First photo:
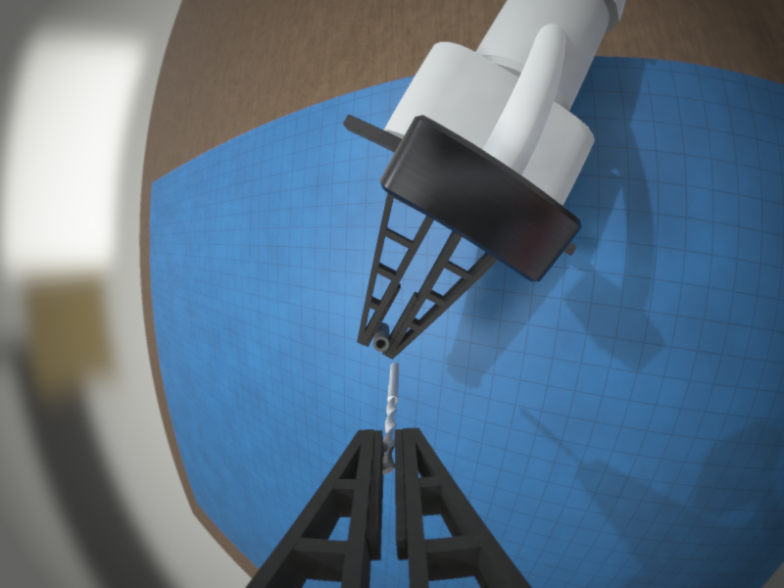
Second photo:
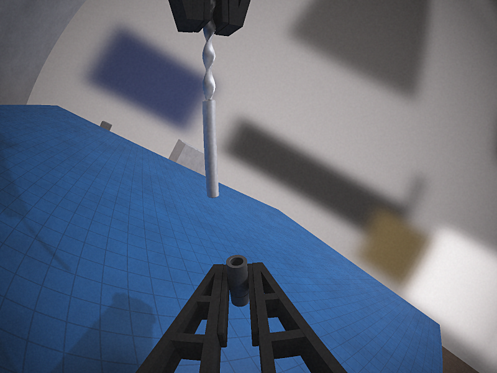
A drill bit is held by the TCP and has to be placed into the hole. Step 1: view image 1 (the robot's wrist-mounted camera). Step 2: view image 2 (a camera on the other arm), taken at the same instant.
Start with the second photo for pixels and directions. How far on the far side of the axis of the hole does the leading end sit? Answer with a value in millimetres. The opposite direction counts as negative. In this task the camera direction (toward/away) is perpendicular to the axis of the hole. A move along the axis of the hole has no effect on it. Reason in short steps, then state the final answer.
The second photo: leading end at [213, 196], hole at [236, 261]
The first photo: leading end at [395, 365], hole at [381, 344]
Let g be the gap along the axis, d the offset away from the second photo's camera, and s the offset to the right in the second photo
s ≈ -5.7 mm
In the second photo it looks 19.7 mm out along the axis: 0.78 g + 0.63 d + 0.03 s = 19.7
In the first photo it looks 8.5 mm out along the axis: 0.37 g + 0.89 d - 0.26 s = 8.5
Solving: g = 28.8 mm, d = -4.1 mm
So: -4.1

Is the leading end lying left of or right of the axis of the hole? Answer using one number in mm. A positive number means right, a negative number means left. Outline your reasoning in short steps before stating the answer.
Leading end at [213, 196], hole at [236, 261]
Gap along the axis ≈ 29.0 mm
Pushed straight in, it lands at [222, 269]
Its miss has a component of 15.2 px left
Scale that way ≈ 2.66 px/mm
Offset = 15.2 / 2.66 = 5.7 mm
So: -5.7

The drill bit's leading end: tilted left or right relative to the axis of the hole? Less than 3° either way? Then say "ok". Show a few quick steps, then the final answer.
Leading end at [213, 196]
50 mm back along its center line: [209, 30]
If it were straight, that would be at [203, 29]
The difference has a component of 5.5 px right
At about 3.51 px/mm, that's 5.5 / 3.51 = 1.6 mm
Its rear end leans asin(1.6 / 50) = 2° that way, so its leading end points left
So: ok
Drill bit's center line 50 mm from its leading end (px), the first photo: [390, 440]
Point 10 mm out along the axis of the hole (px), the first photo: [380, 352]
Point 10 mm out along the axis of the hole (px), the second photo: [234, 239]
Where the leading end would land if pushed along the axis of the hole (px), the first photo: [394, 341]
